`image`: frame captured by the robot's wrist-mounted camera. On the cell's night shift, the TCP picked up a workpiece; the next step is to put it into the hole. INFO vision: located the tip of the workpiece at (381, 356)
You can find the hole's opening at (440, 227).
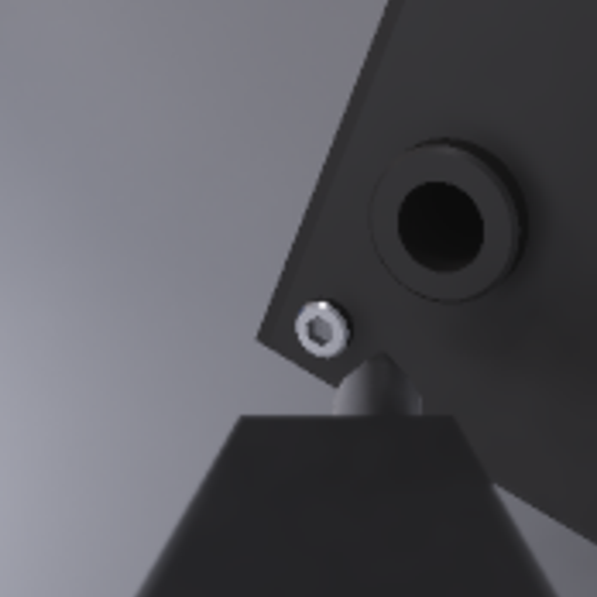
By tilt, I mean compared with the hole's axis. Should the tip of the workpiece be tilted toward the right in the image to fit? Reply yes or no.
yes
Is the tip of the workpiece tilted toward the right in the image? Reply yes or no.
no
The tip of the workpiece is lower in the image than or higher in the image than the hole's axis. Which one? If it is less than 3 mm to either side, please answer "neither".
Lower
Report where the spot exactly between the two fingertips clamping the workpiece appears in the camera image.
(346, 594)
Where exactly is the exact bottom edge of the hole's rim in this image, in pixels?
(439, 272)
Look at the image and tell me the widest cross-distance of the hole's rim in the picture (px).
94
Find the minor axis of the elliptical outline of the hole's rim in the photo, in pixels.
83
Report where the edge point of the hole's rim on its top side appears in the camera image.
(441, 181)
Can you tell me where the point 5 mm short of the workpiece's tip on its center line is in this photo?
(379, 383)
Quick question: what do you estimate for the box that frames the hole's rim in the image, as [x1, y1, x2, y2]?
[397, 181, 484, 272]
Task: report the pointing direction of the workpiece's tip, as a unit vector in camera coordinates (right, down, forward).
[0.05, -0.48, 0.88]
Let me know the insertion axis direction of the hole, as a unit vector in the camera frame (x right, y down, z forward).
[0.42, -0.43, 0.80]
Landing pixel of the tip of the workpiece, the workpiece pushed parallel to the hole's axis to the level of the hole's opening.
(397, 343)
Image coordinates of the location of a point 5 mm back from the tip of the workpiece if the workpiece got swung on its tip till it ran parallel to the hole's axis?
(353, 380)
